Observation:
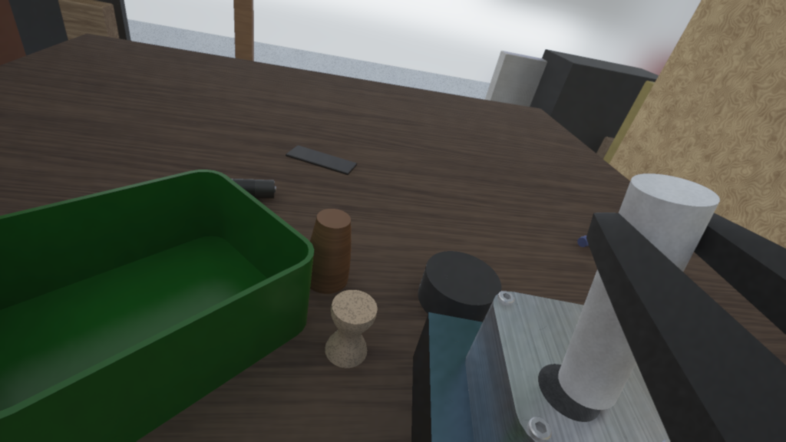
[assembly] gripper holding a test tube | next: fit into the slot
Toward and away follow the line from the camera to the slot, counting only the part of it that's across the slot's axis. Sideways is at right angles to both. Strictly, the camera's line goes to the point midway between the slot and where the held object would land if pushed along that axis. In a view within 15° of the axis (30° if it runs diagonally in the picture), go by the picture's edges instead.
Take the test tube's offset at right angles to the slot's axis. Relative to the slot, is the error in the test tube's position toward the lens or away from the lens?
Away from the lens

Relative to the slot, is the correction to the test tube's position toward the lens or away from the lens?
Toward the lens

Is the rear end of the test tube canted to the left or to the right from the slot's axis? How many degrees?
Left, 9.2°

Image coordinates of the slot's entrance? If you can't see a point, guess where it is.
(568, 391)

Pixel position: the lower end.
(586, 386)

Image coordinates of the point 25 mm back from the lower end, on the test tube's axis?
(611, 330)

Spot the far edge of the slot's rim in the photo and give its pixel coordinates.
(581, 375)

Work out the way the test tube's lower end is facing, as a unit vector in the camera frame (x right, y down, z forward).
[-0.04, 0.86, 0.50]

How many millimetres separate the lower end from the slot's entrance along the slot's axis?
1 mm

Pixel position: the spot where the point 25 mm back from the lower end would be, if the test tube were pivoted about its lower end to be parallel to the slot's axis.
(627, 336)

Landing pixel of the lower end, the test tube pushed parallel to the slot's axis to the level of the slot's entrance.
(584, 389)
